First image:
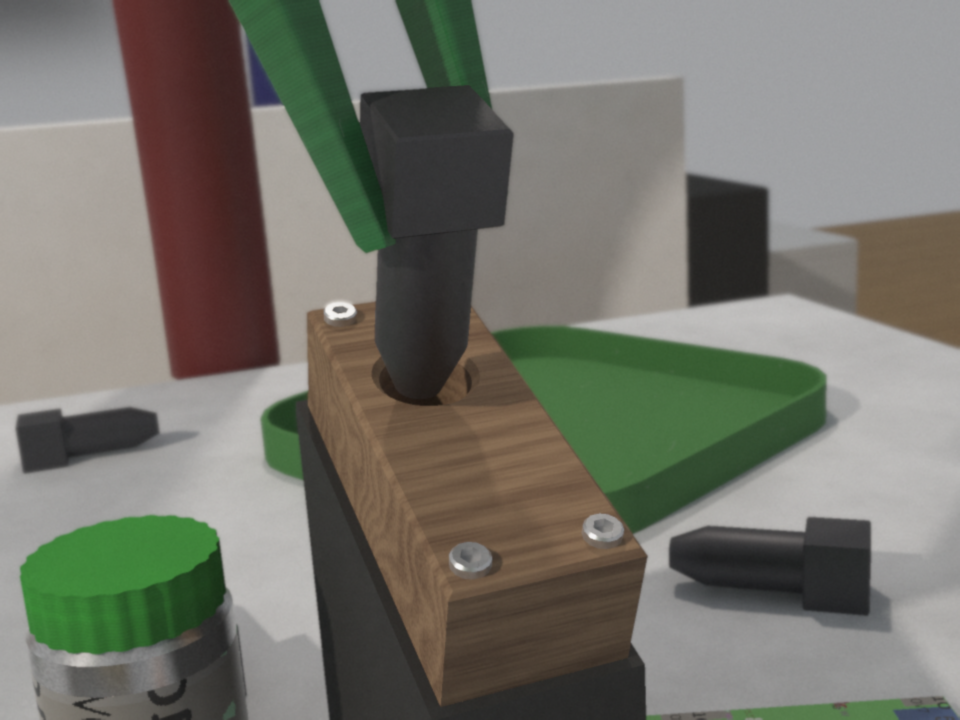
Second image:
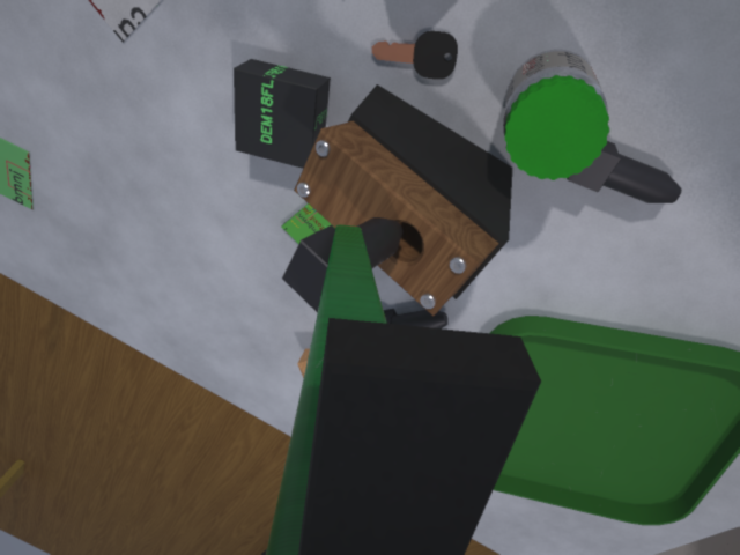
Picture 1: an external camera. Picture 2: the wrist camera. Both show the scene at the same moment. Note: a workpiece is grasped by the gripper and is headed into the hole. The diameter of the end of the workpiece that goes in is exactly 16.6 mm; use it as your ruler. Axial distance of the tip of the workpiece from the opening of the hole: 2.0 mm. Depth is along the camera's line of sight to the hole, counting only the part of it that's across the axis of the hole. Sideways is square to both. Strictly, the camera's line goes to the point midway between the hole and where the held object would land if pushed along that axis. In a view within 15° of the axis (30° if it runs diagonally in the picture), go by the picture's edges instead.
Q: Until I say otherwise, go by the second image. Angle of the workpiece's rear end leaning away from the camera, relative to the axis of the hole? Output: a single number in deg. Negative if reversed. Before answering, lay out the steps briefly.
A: If it were straight, the workpiece would be seen about 35° from end-on
It's seen about 36° from end-on
Its rear end leans 36 - 35 = 1° further from the camera, so its tip points nearer to the camera
Answer: 1
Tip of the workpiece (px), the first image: (418, 385)
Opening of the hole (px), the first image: (425, 374)
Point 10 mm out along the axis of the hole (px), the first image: (428, 329)
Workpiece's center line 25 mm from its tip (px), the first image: (425, 265)
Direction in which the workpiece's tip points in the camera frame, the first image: [-0.08, 0.82, 0.57]
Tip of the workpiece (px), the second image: (393, 230)
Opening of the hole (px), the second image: (402, 243)
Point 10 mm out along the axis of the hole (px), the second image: (389, 251)
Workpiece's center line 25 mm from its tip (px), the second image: (358, 250)
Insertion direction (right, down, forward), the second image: [0.53, -0.38, 0.76]
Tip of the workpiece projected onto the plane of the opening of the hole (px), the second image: (395, 228)
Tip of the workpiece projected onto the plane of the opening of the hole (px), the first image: (418, 393)
